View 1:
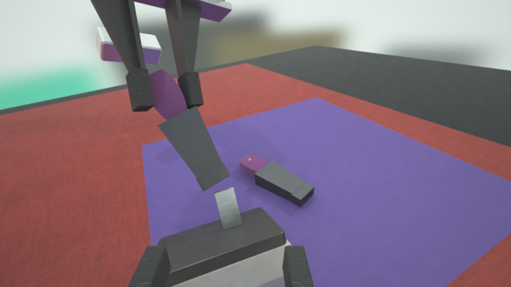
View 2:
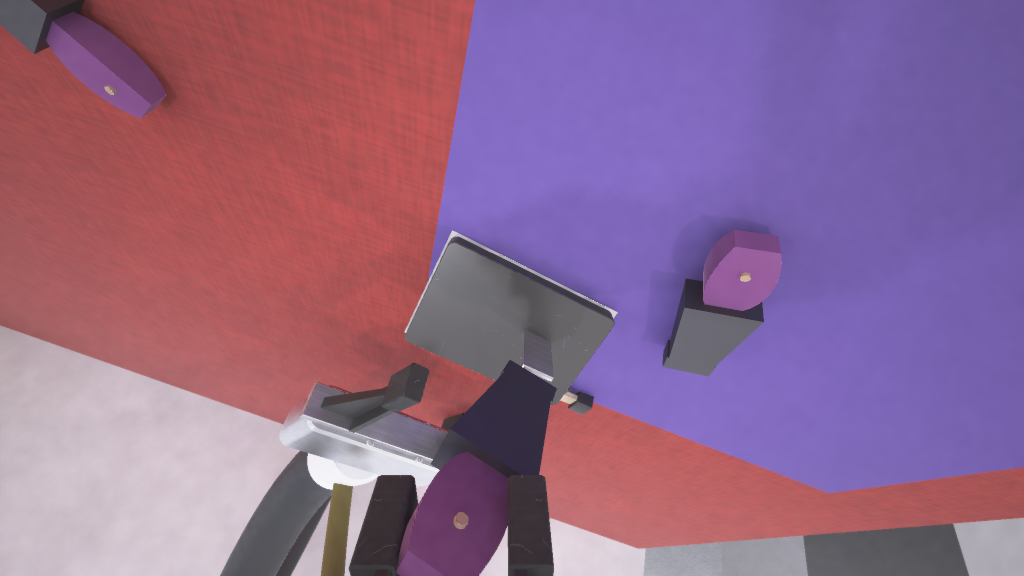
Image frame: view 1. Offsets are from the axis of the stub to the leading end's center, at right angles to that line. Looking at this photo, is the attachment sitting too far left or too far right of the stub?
It's sitting too far left.
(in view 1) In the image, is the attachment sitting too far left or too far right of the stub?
Left
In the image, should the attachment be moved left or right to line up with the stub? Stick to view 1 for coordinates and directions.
Right
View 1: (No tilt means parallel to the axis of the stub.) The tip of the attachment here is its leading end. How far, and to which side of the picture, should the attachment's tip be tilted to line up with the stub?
16° to the left
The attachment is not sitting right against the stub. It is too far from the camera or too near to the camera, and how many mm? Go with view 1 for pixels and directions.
Too near to the camera, by 1.3 mm.
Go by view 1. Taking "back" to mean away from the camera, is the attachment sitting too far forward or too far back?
too far forward
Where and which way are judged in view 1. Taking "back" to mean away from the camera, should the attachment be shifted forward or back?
back
